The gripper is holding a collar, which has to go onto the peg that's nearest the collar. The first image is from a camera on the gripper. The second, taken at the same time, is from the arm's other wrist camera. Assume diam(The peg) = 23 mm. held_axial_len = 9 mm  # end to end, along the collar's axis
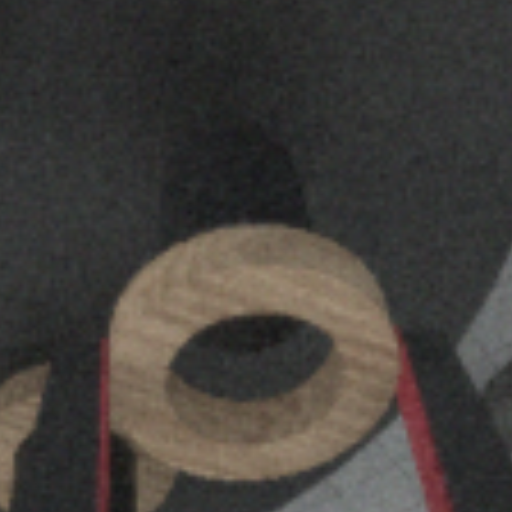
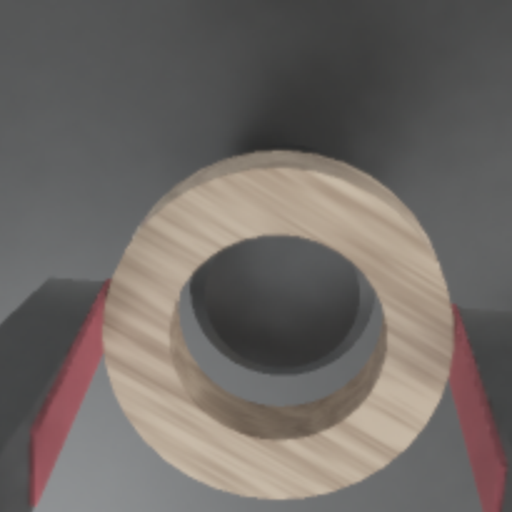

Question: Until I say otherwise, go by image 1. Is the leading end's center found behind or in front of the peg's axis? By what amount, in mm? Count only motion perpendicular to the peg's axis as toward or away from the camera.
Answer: 1.2 mm behind
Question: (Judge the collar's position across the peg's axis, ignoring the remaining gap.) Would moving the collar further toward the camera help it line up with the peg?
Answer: Yes
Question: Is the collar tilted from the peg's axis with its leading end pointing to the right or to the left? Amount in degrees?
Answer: 0 degrees
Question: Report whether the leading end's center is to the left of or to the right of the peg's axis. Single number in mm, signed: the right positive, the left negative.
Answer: -0.1
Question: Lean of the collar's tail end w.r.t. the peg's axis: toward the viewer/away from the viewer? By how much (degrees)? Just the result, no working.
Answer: 2 degrees away
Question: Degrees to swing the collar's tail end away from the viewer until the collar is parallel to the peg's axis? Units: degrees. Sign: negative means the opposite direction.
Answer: -2
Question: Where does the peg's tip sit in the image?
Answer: (245, 299)
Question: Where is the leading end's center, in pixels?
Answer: (249, 339)
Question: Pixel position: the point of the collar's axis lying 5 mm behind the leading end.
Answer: (253, 363)
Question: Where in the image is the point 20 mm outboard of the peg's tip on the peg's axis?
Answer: (258, 393)
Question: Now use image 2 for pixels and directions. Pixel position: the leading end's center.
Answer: (281, 311)
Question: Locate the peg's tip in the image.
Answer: (282, 296)
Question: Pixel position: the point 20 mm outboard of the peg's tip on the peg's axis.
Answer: (276, 369)
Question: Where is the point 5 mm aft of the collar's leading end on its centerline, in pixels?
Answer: (279, 327)
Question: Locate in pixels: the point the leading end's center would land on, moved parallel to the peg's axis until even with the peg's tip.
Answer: (282, 287)
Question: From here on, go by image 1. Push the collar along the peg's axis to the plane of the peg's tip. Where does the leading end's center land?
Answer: (245, 306)
